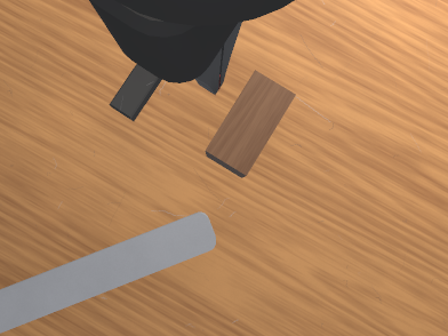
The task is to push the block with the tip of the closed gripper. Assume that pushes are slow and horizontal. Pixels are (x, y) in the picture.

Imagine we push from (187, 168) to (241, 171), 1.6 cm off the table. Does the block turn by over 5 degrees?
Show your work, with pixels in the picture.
In the picture, it goes mostly right.
The center of mass is at (247, 128).
The push's line passes below the center of mass.
Pushing right, below the center of mass, turns it counterclockwise.
Answer: Yes.
